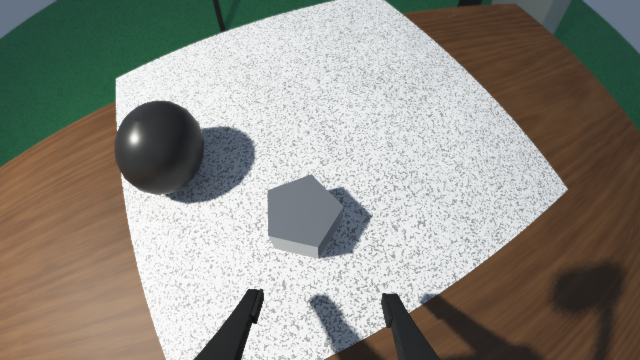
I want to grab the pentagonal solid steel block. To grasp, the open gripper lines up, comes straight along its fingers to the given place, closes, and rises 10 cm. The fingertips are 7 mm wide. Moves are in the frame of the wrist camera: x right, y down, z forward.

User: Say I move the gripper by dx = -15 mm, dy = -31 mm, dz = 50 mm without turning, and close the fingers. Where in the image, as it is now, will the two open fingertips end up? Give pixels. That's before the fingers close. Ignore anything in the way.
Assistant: [254, 226] and [347, 229]

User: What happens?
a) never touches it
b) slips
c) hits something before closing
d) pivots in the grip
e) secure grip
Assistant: e

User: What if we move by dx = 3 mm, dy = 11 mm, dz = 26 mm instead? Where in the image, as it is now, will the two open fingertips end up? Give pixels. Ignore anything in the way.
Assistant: [275, 295] and [377, 298]

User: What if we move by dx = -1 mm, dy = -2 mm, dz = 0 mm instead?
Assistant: [262, 289] and [379, 293]

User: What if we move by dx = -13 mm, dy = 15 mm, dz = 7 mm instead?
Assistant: [245, 312] and [355, 318]

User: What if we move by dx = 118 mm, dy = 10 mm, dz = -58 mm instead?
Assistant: [517, 344] and [605, 320]
